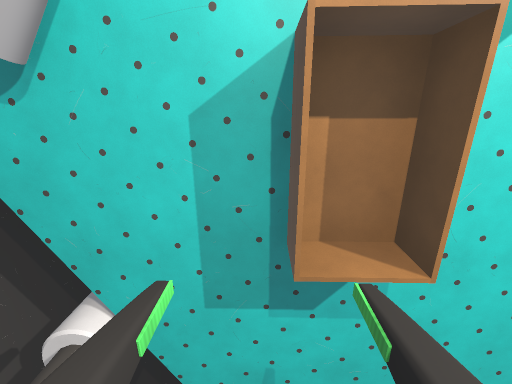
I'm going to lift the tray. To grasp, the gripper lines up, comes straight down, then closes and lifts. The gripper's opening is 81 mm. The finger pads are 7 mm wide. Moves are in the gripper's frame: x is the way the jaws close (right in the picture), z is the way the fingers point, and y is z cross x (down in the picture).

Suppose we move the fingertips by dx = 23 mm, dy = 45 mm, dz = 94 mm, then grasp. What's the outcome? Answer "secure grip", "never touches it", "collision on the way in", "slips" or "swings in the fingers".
collision on the way in
